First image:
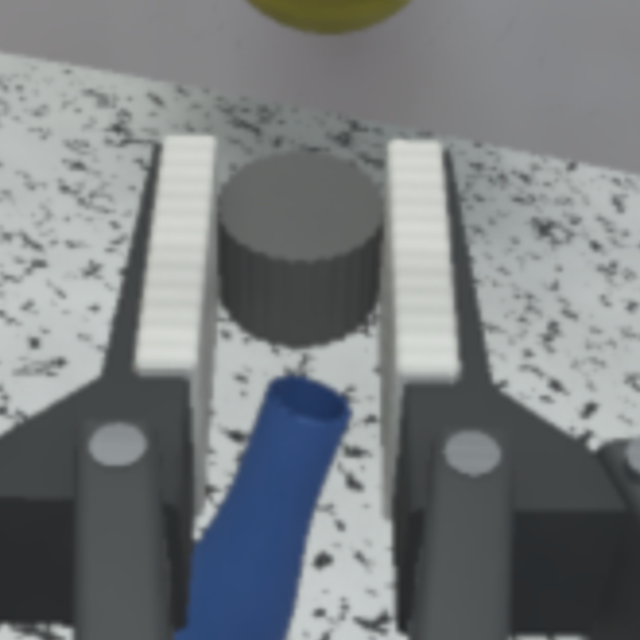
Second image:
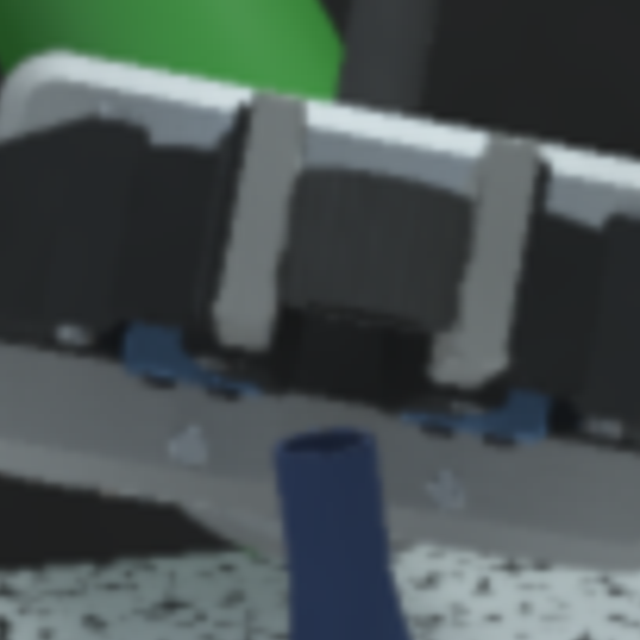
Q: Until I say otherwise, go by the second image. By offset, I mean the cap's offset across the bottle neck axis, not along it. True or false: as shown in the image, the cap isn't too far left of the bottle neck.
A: True

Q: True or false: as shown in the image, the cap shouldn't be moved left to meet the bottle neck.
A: False

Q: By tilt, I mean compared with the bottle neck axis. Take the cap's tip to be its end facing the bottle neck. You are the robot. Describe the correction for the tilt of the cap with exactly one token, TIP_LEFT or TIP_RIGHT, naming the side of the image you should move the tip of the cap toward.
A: TIP_RIGHT

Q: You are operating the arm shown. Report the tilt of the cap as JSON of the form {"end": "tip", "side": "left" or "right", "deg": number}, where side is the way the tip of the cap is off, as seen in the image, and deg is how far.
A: {"end": "tip", "side": "left", "deg": 17}

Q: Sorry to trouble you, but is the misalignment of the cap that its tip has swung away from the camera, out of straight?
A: No

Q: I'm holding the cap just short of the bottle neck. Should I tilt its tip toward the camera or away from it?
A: Away from the camera.
